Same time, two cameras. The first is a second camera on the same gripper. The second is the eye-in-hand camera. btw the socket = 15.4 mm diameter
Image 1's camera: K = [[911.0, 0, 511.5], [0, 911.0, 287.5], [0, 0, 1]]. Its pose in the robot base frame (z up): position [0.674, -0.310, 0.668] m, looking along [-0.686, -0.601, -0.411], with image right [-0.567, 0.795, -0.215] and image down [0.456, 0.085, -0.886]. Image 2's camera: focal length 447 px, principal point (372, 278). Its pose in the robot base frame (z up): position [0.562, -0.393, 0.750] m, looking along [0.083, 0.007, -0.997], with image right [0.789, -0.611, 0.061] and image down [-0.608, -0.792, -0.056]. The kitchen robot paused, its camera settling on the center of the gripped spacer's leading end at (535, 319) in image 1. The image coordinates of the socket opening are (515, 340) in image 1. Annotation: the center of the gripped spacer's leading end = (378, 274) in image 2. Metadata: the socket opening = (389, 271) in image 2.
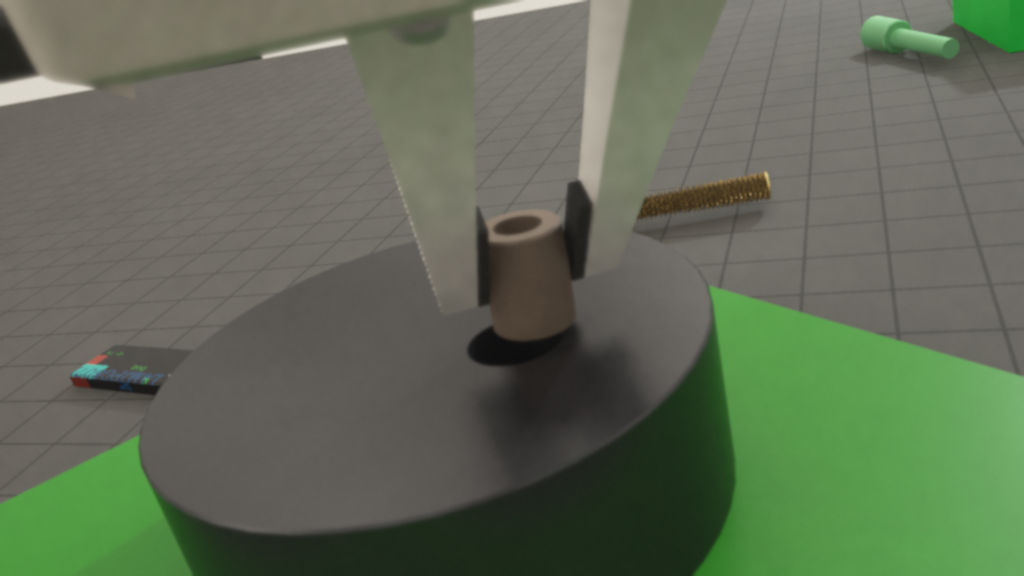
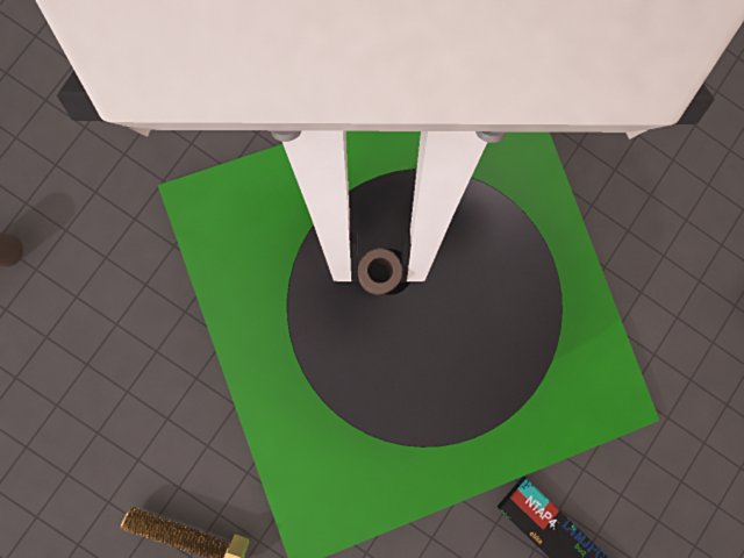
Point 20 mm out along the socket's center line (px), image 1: (485, 221)
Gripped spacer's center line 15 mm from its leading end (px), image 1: (518, 230)
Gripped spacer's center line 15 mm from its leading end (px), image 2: (380, 270)
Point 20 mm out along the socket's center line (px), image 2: (396, 266)
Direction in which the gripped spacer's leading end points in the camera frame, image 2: [-0.02, 0.06, 1.00]
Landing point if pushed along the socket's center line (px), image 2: (377, 274)
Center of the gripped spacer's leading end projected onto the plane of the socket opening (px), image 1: (537, 329)
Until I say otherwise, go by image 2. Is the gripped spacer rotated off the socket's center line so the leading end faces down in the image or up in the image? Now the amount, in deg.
0°
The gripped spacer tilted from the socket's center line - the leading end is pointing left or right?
Right
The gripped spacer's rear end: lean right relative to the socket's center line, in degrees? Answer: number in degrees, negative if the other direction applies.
-2
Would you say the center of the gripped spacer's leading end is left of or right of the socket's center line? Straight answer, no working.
Left
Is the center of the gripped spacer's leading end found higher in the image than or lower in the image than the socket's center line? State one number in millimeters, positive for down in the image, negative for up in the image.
+1.0
